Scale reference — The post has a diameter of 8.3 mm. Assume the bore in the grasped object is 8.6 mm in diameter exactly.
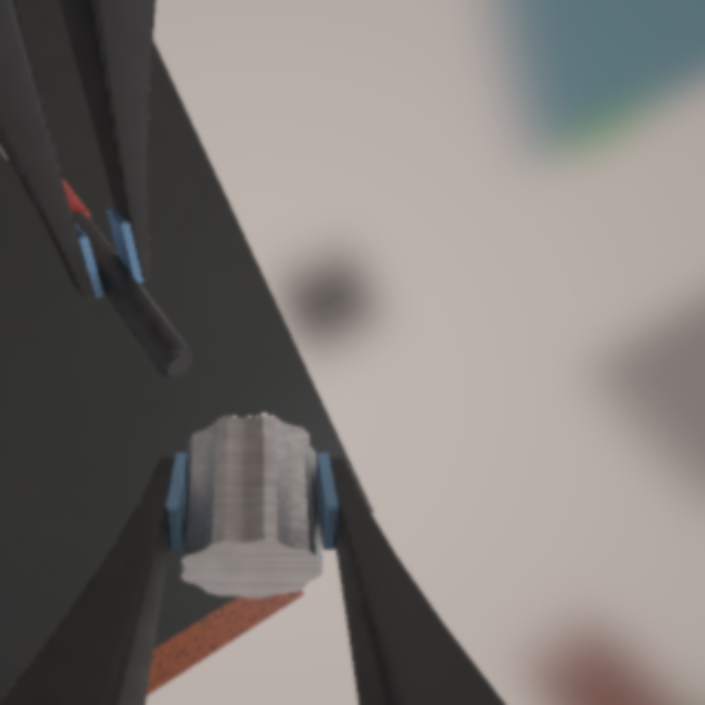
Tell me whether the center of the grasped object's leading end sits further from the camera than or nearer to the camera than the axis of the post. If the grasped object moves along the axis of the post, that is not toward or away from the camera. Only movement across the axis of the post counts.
Nearer

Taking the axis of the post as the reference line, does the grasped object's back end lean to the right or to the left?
Left
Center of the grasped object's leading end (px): [251, 450]
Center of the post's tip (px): [178, 366]
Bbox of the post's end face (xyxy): [167, 357, 189, 376]
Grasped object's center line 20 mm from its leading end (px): [251, 549]
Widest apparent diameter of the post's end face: 25 px
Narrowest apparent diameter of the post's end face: 16 px
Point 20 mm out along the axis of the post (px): [224, 429]
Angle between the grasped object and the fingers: 26 degrees
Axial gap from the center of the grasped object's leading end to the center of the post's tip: 0.0302 m
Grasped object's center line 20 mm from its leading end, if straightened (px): [311, 531]
